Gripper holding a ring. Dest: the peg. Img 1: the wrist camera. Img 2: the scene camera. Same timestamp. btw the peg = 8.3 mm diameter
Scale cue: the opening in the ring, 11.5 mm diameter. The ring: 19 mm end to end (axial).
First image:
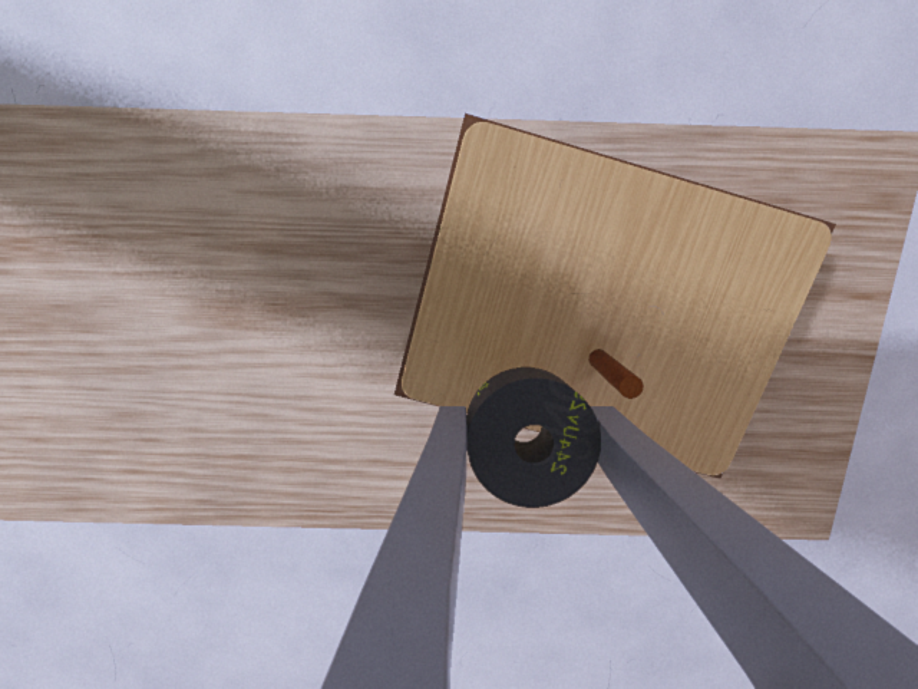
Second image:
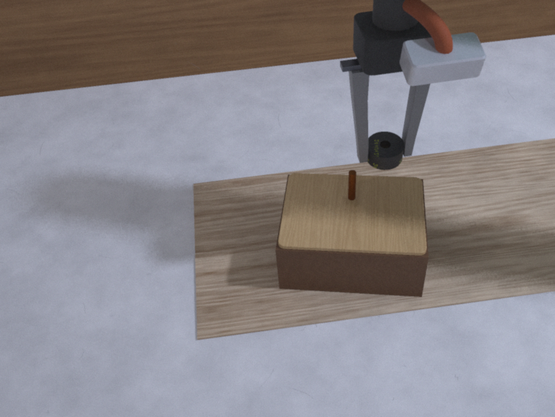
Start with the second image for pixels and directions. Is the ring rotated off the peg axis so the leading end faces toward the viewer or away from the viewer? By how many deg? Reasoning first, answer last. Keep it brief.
If it were straight, the ring would be seen about 50° from end-on
It's seen about 44° from end-on
Its back end leans 50 - 44 = 6° toward the viewer, so its leading end points away from the viewer
Answer: Away, 6°
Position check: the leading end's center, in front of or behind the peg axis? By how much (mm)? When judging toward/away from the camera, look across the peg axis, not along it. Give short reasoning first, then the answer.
The second image: leading end at (383, 156), peg at (352, 172)
The first image: leading end at (524, 424), peg at (631, 387)
Let g be the gap along the axis, d the offset away from the second image's camera, and s the offset to the right in the second image
s ≈ 32.3 mm
In the second image it looks 17.5 mm out along the axis: 0.75 g + 0.66 d - 0.02 s = 17.5
In the first image it looks 32.4 mm across the axis (down is positive): 0.92 d + 0.4 s = 32.4
Solving: g = 5.6 mm, d = 21.2 mm
Answer: Behind, 21.2 mm
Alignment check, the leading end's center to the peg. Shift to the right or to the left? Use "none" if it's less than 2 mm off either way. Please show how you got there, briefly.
Leading end at (383, 156), peg at (352, 172)
Gap along the axis ≈ 5.7 mm
Pushed straight on, it lands at (383, 160)
Its miss has a component of 30.4 px to the right
Scale that way ≈ 0.94 px/mm
Offset = 30.4 / 0.94 = 32.3 mm
Answer: Left
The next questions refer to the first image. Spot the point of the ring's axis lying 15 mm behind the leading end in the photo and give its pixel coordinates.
(532, 440)
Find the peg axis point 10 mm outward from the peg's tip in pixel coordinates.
(643, 397)
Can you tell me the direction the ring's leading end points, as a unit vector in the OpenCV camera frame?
[-0.01, -0.12, 0.99]
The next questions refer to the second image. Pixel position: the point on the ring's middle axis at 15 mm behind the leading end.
(385, 146)
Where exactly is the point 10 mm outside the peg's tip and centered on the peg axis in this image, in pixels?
(352, 165)
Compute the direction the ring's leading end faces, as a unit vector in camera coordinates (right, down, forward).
[0.05, 0.63, 0.78]
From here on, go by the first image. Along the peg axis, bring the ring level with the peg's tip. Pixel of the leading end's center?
(521, 418)
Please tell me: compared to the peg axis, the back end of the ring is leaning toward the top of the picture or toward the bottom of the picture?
Up
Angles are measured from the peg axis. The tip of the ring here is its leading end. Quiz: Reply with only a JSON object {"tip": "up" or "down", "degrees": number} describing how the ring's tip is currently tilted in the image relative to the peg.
{"tip": "down", "degrees": 6}
